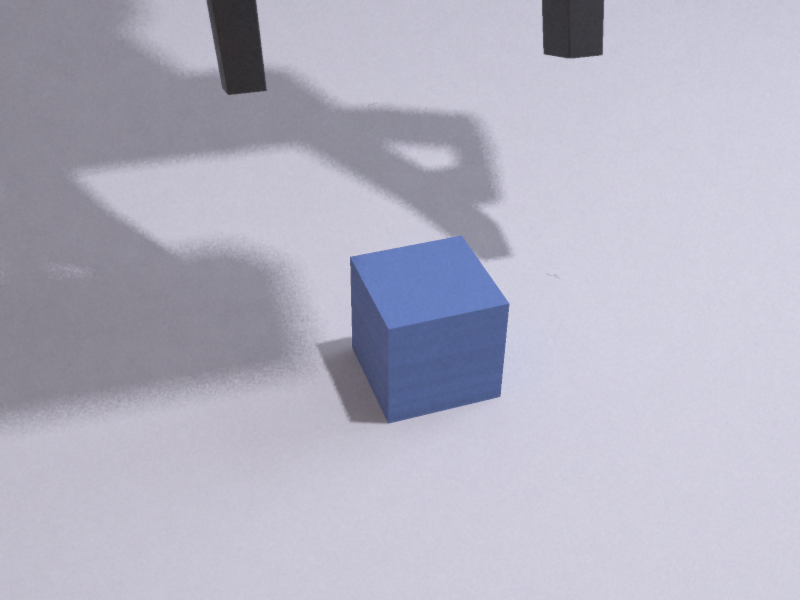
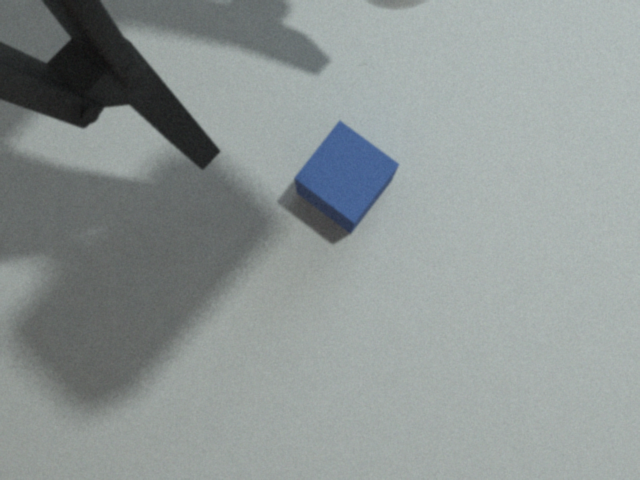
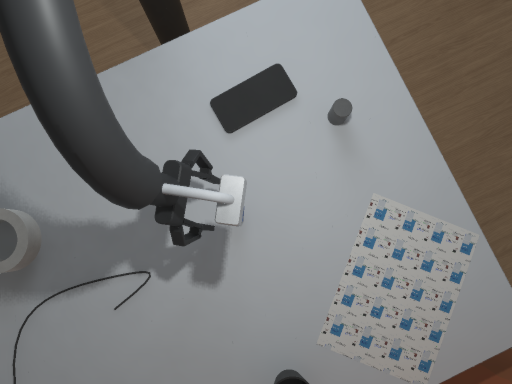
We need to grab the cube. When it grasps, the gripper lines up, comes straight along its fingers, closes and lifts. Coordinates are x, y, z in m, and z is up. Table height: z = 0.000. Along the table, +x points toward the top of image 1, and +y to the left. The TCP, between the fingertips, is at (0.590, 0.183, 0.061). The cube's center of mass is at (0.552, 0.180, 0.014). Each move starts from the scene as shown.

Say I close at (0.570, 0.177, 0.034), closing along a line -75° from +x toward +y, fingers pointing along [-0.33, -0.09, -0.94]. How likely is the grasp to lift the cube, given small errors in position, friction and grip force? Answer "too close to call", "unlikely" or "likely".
unlikely

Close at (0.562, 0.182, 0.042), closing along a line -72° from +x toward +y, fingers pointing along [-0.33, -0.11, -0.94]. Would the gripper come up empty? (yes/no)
yes

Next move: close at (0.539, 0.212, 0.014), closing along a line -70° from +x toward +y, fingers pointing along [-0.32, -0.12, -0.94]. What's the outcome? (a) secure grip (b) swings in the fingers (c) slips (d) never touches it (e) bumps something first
e

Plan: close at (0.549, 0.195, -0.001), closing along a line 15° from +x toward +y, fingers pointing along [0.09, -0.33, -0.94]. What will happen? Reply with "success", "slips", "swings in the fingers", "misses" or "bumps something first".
bumps something first

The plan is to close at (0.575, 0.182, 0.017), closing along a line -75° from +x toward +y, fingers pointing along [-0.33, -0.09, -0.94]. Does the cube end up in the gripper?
No
